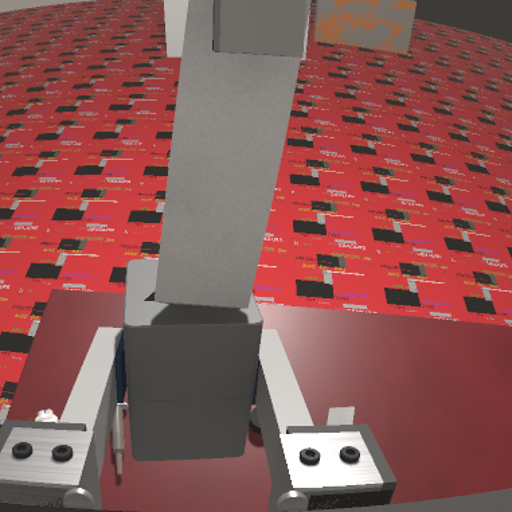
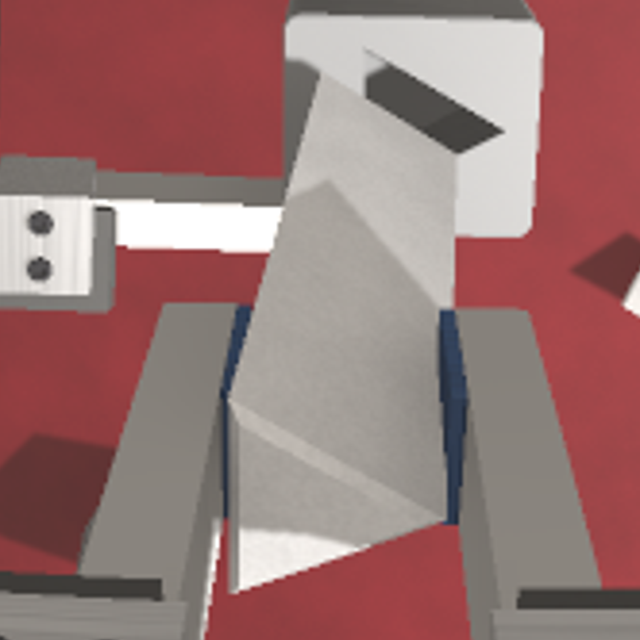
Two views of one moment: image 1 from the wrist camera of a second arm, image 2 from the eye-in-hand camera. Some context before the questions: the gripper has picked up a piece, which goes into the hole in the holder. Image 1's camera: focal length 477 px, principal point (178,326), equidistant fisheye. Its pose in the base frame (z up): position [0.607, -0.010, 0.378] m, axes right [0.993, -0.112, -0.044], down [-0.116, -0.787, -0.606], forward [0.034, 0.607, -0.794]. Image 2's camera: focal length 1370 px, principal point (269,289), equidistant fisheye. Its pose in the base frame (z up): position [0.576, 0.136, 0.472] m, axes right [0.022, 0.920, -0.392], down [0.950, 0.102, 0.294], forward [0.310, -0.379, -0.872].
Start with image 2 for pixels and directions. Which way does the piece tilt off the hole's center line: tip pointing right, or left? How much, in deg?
right, 4.7°

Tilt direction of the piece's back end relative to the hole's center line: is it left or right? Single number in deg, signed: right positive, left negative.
-4.7

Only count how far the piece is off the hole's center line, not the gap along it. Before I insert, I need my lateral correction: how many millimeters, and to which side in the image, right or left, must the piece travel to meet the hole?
6.9 mm, right

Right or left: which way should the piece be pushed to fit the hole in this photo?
It should be pushed to the right.

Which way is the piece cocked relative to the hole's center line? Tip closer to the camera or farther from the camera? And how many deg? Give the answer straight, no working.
closer, 5.0°

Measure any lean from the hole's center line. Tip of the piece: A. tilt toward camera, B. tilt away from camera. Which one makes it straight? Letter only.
B

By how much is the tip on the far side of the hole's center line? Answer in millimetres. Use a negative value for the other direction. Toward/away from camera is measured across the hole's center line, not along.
1.4
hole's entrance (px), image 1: (188,287)
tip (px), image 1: (199,293)
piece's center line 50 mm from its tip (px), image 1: (230,98)
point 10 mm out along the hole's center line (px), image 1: (189,253)
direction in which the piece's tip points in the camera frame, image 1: [-0.11, 0.80, 0.59]
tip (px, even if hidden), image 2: (365,145)
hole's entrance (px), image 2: (411,129)
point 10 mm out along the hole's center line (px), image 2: (413,149)
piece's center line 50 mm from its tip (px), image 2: (336,311)
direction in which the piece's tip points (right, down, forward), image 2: [0.13, -0.48, 0.87]
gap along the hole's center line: 1.7 mm
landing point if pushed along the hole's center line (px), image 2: (365,141)
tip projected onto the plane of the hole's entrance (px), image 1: (198,299)

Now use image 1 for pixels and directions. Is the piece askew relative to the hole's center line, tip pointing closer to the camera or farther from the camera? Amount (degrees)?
farther, 3.5°
